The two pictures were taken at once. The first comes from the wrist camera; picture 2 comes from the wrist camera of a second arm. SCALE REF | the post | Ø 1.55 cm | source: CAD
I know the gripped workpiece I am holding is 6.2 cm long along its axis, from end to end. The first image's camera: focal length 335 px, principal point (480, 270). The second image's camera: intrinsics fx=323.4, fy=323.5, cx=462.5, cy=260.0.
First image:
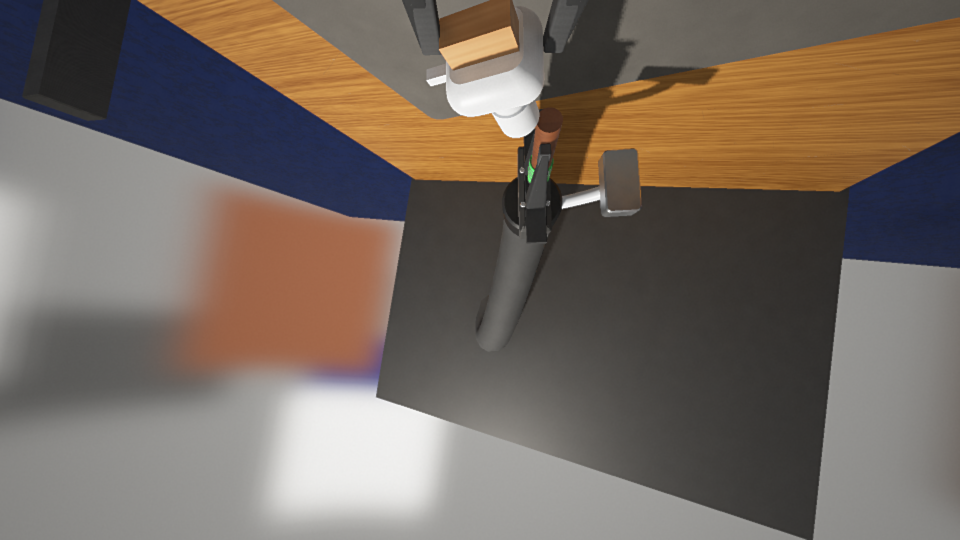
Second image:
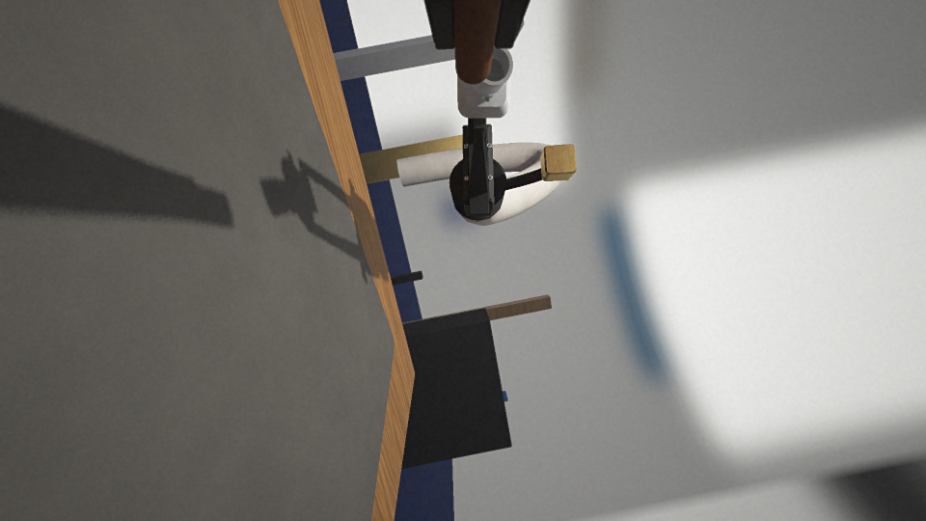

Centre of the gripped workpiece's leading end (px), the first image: (519, 118)
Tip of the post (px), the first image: (549, 120)
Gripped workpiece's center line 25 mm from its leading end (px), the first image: (505, 88)
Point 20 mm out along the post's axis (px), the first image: (553, 101)
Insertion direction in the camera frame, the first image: [0.11, 0.06, 0.99]
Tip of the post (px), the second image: (473, 66)
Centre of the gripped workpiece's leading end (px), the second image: (494, 64)
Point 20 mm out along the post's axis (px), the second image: (471, 91)
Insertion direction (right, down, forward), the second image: [0.01, -0.01, -1.00]
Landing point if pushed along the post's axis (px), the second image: (501, 24)
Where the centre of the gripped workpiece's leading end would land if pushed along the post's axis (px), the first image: (519, 143)
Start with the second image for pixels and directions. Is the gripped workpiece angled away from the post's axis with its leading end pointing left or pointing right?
Right
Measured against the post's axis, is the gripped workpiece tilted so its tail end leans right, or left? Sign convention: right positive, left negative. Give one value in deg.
-6
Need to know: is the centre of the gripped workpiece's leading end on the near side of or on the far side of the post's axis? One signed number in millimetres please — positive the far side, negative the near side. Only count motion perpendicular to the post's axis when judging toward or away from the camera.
20
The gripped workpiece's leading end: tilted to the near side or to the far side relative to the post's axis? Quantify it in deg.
15° to the near side
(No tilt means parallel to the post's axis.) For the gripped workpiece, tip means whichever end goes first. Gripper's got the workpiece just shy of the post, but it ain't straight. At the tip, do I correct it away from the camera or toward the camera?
Away
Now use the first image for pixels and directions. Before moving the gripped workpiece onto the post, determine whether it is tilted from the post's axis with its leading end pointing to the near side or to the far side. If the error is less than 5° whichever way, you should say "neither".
neither
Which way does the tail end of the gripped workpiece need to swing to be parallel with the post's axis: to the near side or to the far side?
Near side
